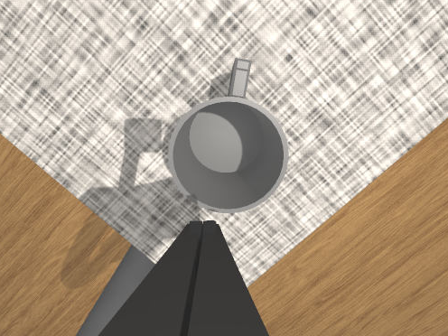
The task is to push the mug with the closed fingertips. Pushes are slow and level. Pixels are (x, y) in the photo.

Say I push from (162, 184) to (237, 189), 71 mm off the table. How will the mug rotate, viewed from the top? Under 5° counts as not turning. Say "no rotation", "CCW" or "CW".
CCW
